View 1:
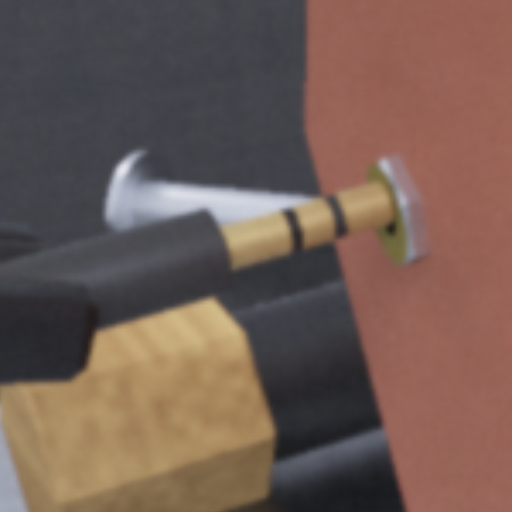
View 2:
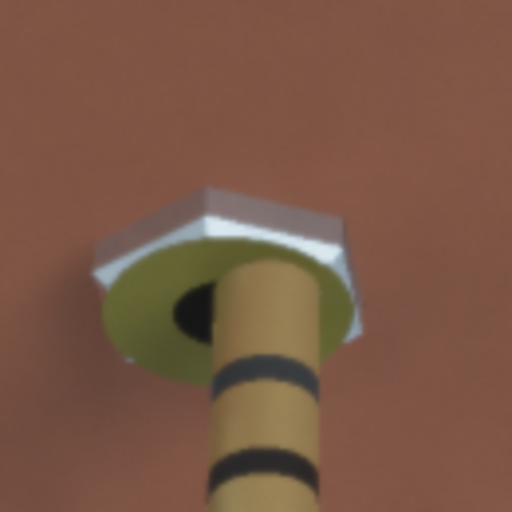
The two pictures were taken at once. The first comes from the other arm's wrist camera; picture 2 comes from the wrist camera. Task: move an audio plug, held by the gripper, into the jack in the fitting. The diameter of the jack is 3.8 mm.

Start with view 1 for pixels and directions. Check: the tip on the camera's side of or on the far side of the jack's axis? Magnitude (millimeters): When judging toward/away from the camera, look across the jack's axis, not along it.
Camera's side, 2.2 mm

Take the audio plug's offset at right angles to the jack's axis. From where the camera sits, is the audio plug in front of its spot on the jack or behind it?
in front

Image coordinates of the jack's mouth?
[387, 214]

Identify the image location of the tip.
[389, 201]

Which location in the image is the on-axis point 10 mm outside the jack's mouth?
[265, 248]

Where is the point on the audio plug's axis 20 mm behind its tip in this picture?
[139, 272]

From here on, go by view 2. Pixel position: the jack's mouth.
[228, 312]

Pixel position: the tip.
[267, 280]

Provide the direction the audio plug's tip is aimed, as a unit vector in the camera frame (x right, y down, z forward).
[-0.07, -0.68, 0.73]

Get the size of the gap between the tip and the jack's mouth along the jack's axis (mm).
0.2 mm

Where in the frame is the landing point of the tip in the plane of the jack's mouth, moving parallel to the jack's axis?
[267, 276]

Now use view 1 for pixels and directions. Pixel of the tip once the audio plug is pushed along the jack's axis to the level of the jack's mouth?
[391, 200]
